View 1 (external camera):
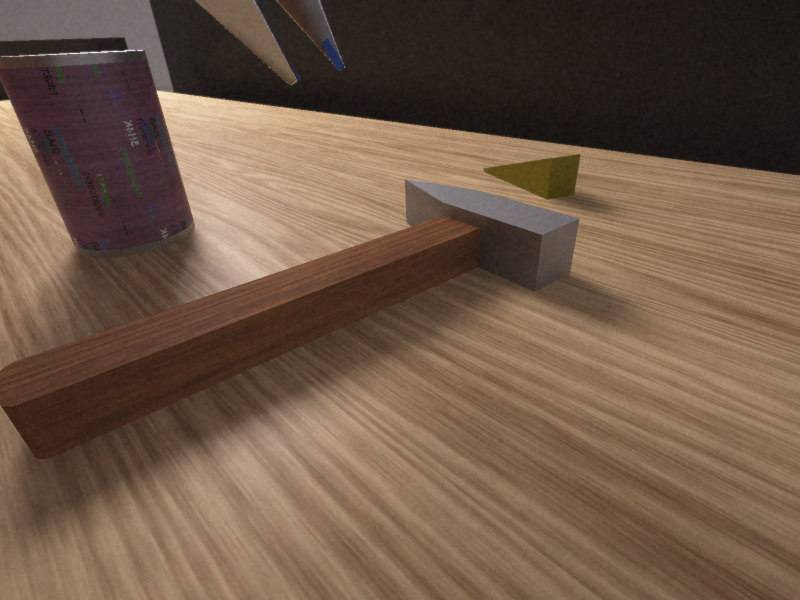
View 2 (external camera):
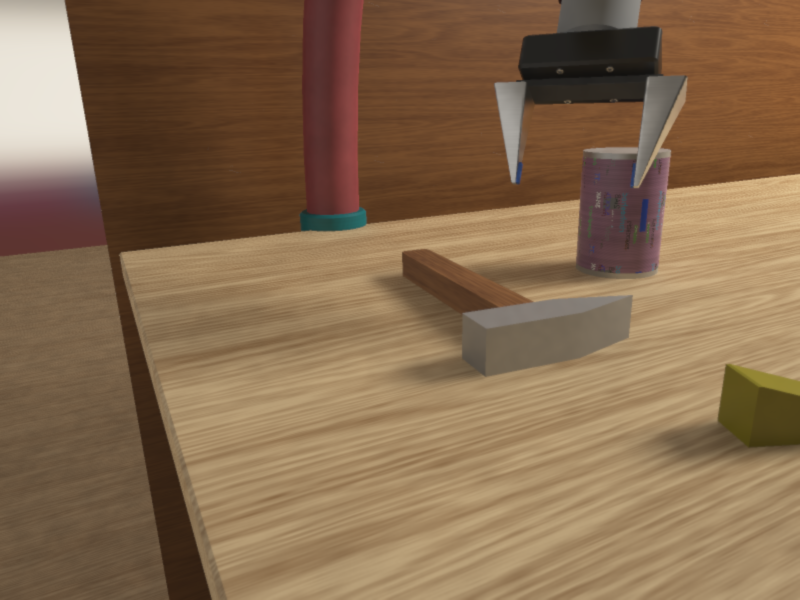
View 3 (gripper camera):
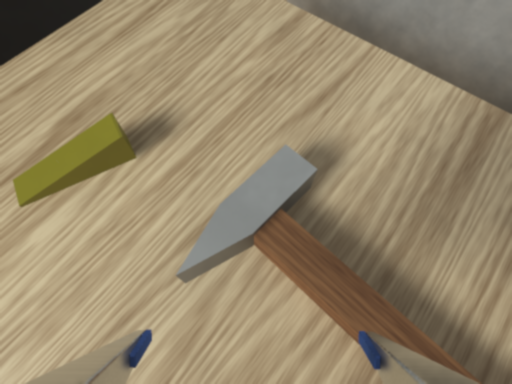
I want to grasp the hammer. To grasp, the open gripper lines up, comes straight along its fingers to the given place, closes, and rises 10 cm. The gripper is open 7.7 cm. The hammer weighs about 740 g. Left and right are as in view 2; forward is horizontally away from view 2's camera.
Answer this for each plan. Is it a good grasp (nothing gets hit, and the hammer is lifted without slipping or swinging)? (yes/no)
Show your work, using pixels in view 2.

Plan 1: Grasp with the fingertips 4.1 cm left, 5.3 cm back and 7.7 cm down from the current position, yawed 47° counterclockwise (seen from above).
Open fingertips: (474, 322) and (573, 305)
Their height above the table: 1.9 cm
Way in: clear.
The fingers overlap it by 0.5 cm from their tips.
Width at the pads: 2.6 cm
Once gripped, the pads press on it head-on.
Weight: about 740 g
Center of mass: (530, 327)
The pads can hold that.
Answer: yes
